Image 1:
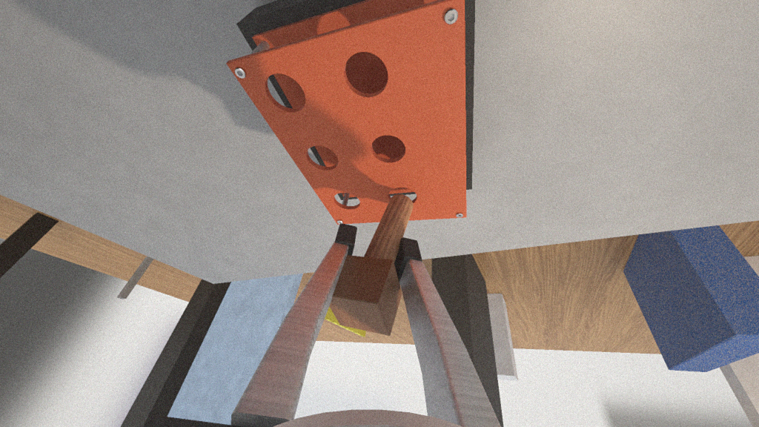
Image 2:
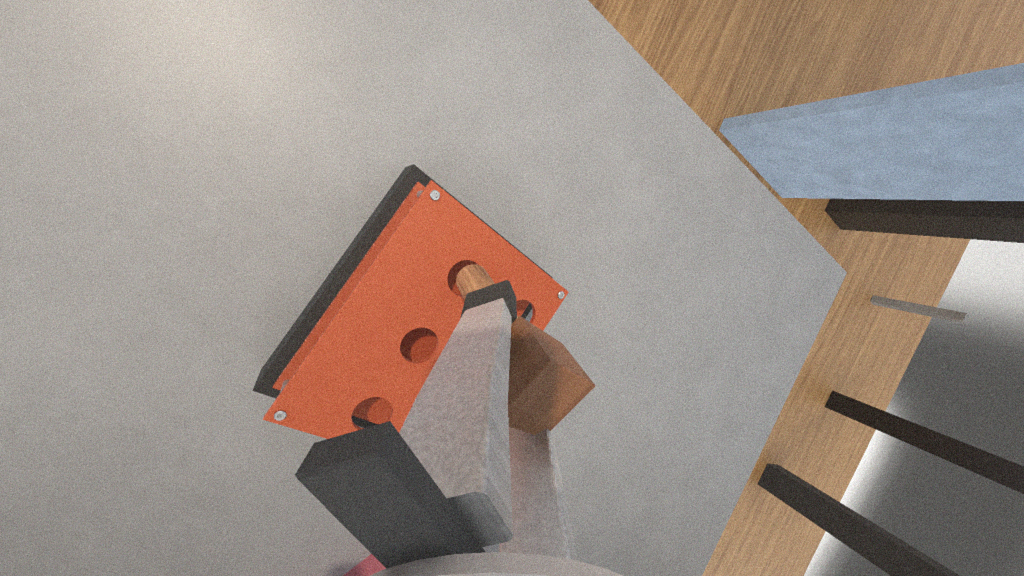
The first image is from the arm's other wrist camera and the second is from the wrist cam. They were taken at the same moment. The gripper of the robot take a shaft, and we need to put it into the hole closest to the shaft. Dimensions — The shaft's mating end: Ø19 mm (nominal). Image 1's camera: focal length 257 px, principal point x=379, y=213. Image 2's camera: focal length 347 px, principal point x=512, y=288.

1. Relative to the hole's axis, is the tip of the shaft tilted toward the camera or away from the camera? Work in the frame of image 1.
away
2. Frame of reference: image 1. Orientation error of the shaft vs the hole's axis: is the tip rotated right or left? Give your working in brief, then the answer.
Tip at x=401, y=204
50 mm back along its center line: x=382, y=251
If it were straight, that would be at x=396, y=262
The difference has a component of 14.1 px left
At about 1.52 px/mm, that's 14.1 / 1.52 = 9.3 mm
Its back end leans asin(9.3 / 50) = 11° that way, so its tip points right
Answer: right
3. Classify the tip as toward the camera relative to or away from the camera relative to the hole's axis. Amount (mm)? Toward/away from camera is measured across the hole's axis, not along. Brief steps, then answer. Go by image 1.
Image 1: tip at x=401, y=204, hole at x=402, y=197
Image 2: tip at x=471, y=278, hole at x=465, y=278
Let g be the gap along the axis, d the offset away from image 1's camera, and s the offset to the right in image 1
s ≈ -0.4 mm
In image 1 it looks 5.6 mm out along the axis: 0.77 g + 0.64 d = 5.6
In image 2 it looks -1.8 mm across the axis (down is positive): -0.96 d - 0.27 s = -1.8
Solving: g = 5.6 mm, d = 2.0 mm
Answer: away, 2.0 mm
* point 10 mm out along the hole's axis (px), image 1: x=401, y=206
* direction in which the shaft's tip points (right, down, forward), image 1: [0.30, -0.63, 0.71]
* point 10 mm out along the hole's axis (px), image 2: x=471, y=282
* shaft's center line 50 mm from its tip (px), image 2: x=502, y=329
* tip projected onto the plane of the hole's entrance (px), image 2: x=468, y=276
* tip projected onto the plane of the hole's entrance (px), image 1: x=401, y=198
